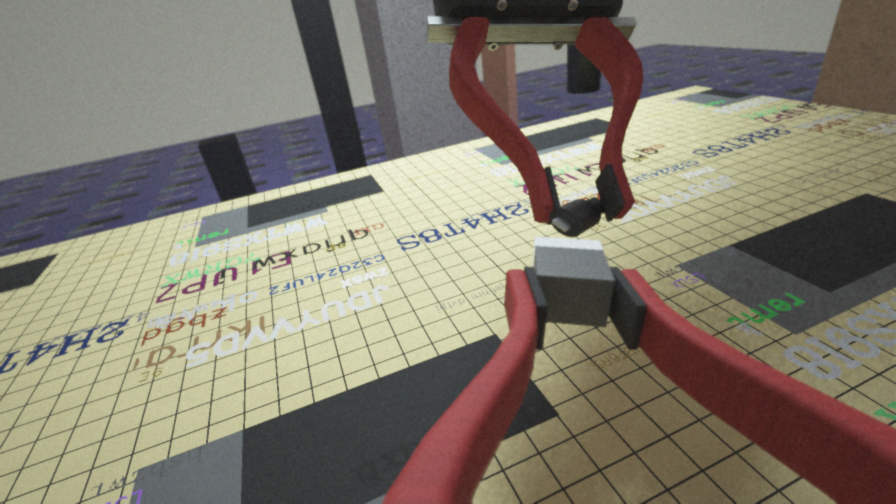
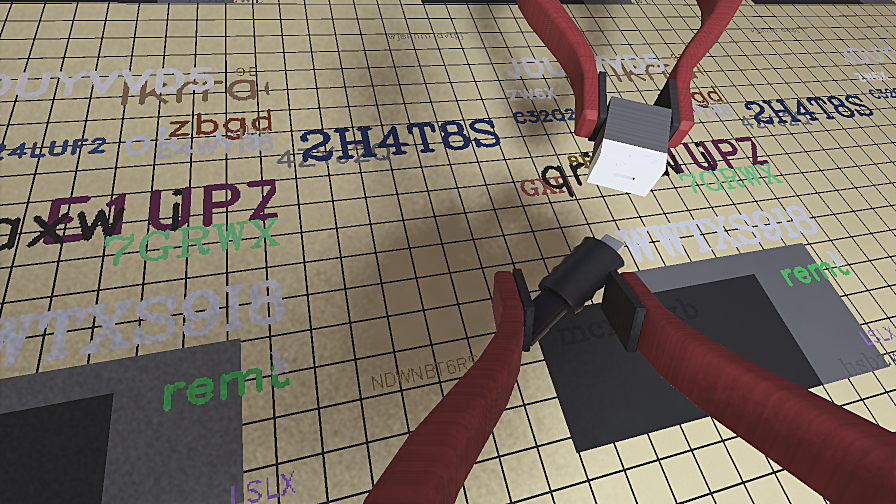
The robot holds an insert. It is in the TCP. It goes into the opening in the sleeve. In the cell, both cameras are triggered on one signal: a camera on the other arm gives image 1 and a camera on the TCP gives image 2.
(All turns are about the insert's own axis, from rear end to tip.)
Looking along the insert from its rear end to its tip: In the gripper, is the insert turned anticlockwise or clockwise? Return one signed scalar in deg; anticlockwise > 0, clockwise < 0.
24.8
